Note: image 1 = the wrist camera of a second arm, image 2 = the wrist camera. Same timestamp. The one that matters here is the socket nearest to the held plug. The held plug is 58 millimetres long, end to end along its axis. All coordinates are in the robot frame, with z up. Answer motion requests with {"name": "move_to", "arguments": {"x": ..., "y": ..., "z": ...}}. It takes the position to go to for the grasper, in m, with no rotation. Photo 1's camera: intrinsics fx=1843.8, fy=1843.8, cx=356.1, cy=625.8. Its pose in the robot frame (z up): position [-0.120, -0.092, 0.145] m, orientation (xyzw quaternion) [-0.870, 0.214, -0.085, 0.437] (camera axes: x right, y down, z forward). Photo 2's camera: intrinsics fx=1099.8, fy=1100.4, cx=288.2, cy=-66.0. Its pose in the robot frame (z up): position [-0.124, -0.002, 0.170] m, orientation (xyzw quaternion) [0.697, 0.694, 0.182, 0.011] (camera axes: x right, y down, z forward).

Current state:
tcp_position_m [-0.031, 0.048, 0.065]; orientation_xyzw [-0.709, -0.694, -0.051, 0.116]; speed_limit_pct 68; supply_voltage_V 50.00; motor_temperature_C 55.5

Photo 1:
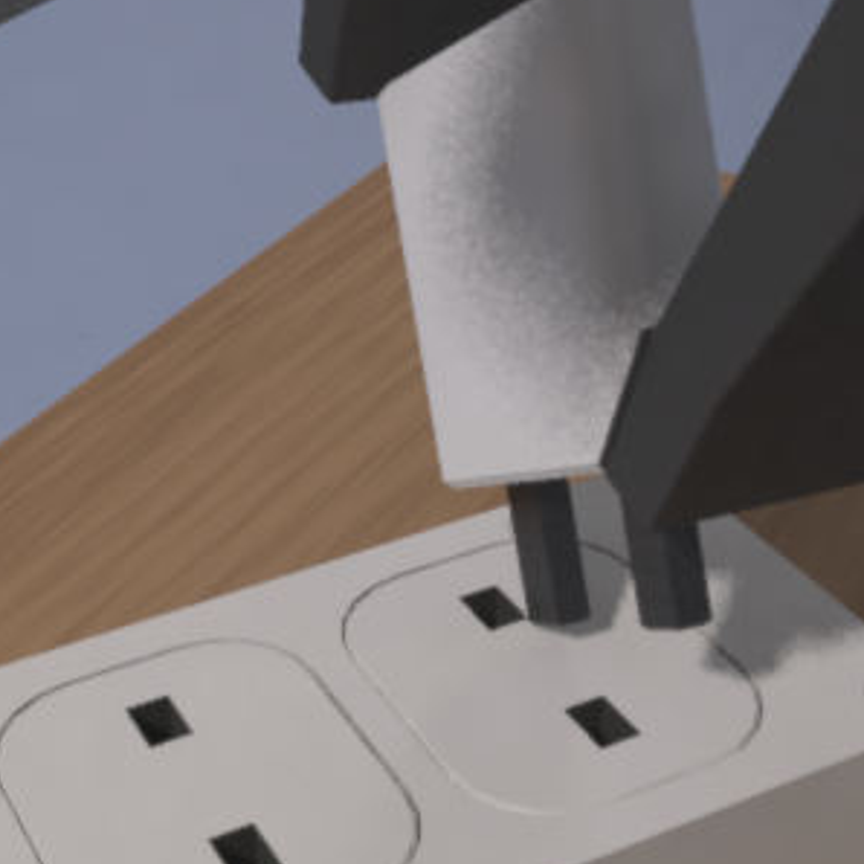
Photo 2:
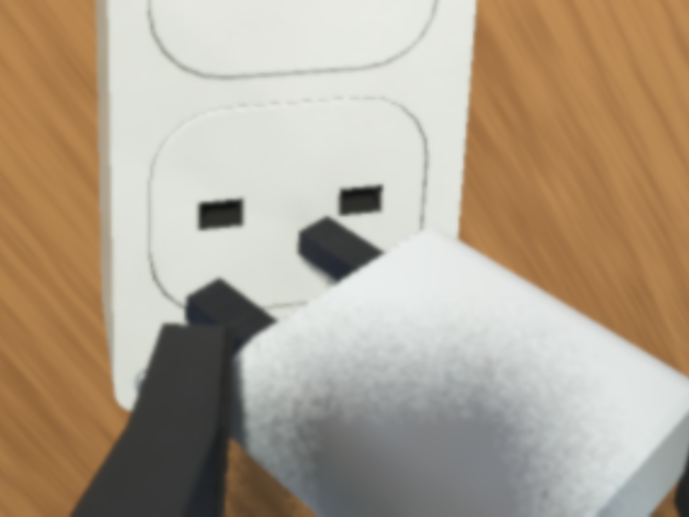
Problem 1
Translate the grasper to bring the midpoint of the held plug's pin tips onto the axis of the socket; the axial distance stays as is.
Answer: {"name": "move_to", "arguments": {"x": -0.035, "y": 0.055, "z": 0.065}}
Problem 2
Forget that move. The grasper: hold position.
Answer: {"name": "move_to", "arguments": {"x": -0.031, "y": 0.048, "z": 0.065}}
